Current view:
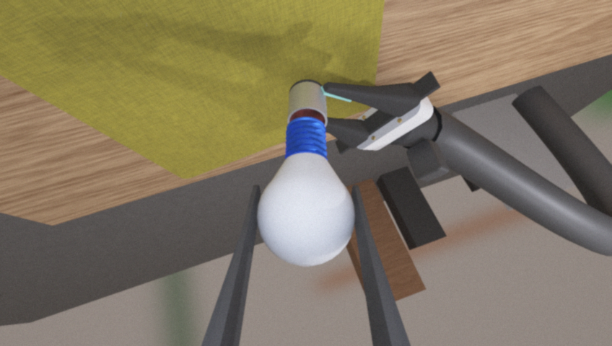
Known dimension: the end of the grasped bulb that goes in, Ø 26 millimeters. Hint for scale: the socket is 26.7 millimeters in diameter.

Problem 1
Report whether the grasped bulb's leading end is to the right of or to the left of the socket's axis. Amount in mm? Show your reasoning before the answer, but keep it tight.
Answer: Leading end at [305, 128], socket at [307, 122]
Gap along the axis ≈ 20.8 mm
Pushed straight in, it lands at [305, 105]
Its miss has a component of 1.4 px to the left
Scale that way ≈ 1.4 px/mm
Offset = 1.4 / 1.4 = 1.0 mm
So: Left, 1.0 mm
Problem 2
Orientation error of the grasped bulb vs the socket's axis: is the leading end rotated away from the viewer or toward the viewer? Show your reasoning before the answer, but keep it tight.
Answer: If it were straight, the grasped bulb would be seen about 47° from end-on
It's seen about 54° from end-on
Its back end leans 54 - 47 = 7° away from the viewer, so its leading end points toward the viewer
So: Toward
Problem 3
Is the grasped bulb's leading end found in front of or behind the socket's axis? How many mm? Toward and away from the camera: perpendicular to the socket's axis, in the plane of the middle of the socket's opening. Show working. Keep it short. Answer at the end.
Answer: Leading end at [305, 128], socket at [307, 122]
Gap along the axis ≈ 20.8 mm
Pushed straight in, it lands at [305, 105]
Its miss has a component of 16.2 px toward the viewer
Scale that way ≈ 1.03 px/mm
Offset = 16.2 / 1.03 = 15.7 mm
So: In front, 15.7 mm
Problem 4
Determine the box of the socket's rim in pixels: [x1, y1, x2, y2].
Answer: [289, 108, 325, 134]
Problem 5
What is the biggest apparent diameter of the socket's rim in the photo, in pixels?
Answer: 36 px
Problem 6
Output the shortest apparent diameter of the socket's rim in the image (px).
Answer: 26 px
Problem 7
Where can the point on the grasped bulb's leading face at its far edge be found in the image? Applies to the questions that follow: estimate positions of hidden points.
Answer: [305, 138]
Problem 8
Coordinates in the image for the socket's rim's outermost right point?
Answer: [325, 122]
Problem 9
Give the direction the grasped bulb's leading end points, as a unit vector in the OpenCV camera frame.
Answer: [0.00, -0.90, 0.44]
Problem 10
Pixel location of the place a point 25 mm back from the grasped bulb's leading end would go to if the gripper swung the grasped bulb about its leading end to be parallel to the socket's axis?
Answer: [305, 159]
